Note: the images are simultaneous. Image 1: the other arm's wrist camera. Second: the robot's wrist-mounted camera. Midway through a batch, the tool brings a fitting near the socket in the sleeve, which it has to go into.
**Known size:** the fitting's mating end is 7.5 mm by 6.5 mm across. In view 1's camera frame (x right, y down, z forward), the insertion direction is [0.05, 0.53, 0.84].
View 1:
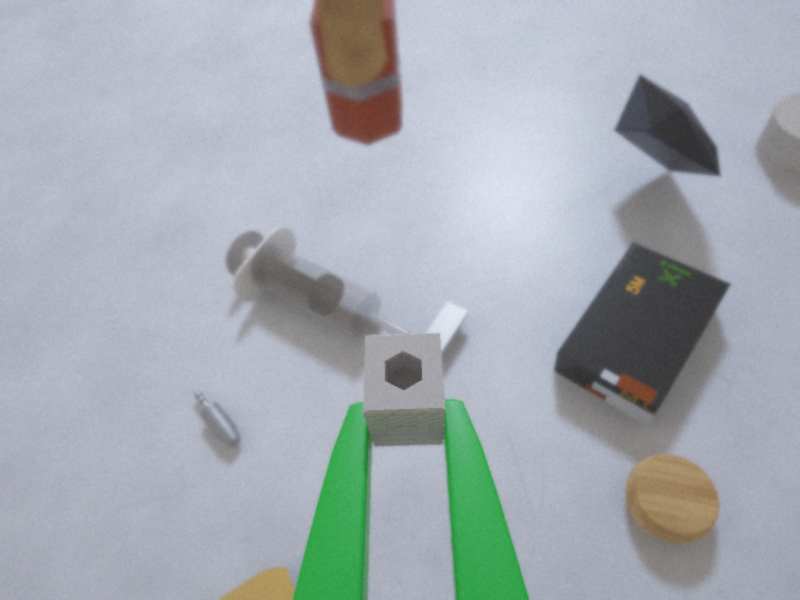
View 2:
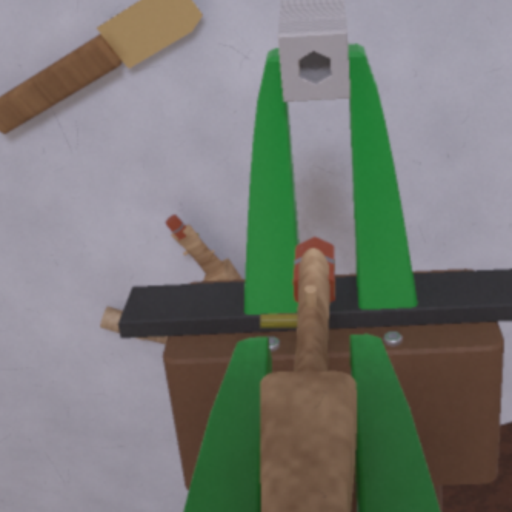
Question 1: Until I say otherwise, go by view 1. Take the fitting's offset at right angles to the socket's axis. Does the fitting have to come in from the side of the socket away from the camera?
No

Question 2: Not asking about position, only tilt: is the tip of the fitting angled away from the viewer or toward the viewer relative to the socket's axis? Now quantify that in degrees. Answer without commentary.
toward, 3°
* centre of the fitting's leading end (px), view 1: (369,124)
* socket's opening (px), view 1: (403,370)
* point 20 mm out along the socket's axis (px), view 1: (397,321)
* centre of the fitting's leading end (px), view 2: (315,252)
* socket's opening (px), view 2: (314,68)
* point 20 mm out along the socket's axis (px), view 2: (315,108)
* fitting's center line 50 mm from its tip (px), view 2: (306,504)
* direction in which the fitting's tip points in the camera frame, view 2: [0.03, -0.50, 0.87]
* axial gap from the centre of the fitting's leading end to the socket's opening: 64.1 mm
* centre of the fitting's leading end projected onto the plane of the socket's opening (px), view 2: (314,82)
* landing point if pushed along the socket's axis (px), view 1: (402,387)
